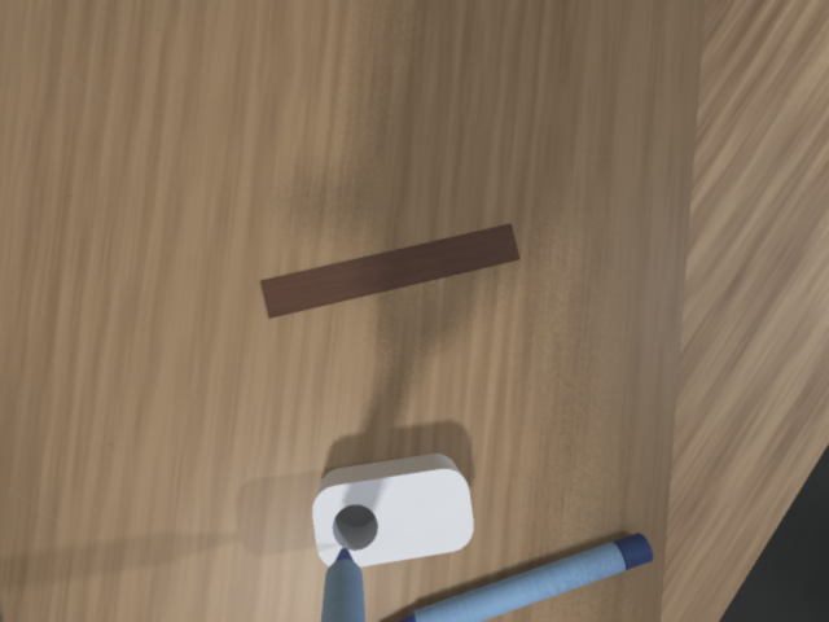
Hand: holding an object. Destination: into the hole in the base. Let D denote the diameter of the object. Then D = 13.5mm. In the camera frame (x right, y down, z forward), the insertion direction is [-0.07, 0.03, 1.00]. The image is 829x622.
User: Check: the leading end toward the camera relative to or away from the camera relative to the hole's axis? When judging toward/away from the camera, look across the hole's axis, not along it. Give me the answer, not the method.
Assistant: away
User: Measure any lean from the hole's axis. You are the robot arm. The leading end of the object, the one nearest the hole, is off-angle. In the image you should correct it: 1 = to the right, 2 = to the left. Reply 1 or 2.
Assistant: 1
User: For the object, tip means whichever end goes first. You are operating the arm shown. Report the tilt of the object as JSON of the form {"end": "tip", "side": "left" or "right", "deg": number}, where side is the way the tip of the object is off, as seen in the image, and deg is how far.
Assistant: {"end": "tip", "side": "left", "deg": 2}
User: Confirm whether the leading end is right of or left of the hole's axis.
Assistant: left
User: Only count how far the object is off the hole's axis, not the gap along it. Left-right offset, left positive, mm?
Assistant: 4 mm
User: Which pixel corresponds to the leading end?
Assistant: (344, 546)
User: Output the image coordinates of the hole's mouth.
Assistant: (355, 527)
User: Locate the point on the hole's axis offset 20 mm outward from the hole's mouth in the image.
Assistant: (353, 544)
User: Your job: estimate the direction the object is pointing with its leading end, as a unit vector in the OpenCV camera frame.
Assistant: [-0.11, 0.04, 0.99]
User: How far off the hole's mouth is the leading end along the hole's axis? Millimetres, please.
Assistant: 3 mm
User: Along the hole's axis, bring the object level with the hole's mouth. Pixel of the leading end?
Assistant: (344, 543)
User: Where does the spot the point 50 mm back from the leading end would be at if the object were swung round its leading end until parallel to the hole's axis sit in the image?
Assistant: (337, 602)
